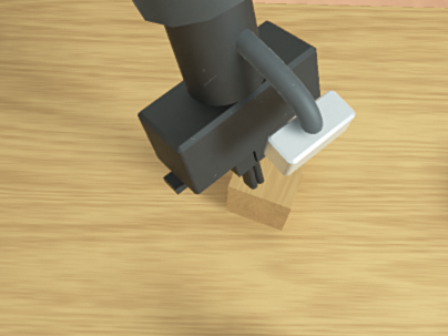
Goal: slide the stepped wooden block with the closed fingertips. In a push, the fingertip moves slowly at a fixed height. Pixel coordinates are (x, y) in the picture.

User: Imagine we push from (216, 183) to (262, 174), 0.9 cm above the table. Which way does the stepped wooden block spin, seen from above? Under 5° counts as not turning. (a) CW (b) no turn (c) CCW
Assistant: a
